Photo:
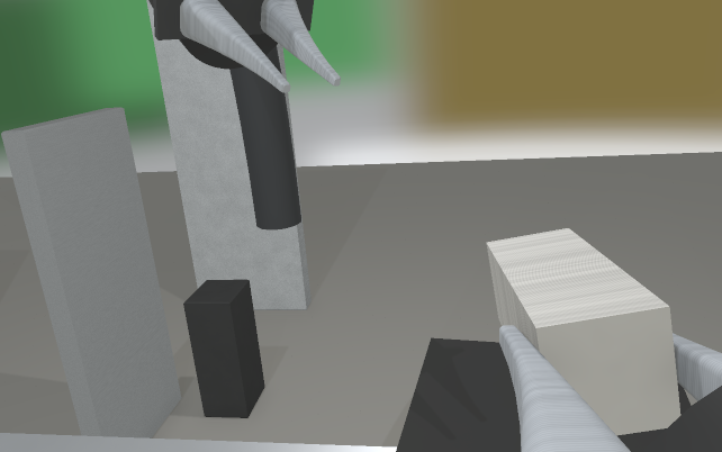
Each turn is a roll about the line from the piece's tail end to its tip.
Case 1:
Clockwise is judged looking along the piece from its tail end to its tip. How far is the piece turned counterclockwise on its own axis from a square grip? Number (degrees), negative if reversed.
10
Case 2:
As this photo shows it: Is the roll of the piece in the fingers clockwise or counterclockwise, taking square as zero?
Counterclockwise
